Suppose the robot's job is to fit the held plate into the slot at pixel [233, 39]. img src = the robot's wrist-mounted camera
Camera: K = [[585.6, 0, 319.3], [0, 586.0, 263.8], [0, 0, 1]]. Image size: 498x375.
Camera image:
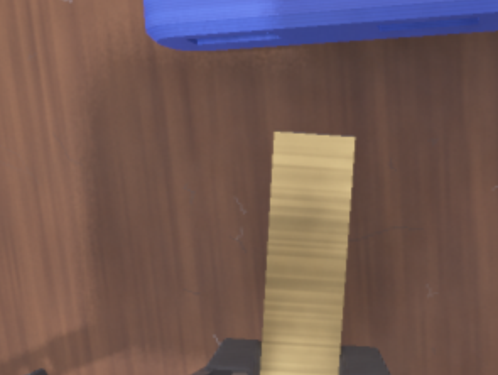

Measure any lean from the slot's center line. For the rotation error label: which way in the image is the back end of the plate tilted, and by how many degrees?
Left, 5.5°
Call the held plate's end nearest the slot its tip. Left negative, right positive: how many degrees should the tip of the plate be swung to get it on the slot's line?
-5.5°
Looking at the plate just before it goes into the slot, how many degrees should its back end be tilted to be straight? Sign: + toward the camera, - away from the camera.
-5.0°
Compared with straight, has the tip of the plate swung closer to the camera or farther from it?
farther
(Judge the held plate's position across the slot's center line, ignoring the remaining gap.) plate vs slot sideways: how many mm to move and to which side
15 mm, left
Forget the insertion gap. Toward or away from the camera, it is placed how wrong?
Too much toward the camera
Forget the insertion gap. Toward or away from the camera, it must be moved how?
Away from the camera
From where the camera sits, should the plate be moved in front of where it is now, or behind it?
behind
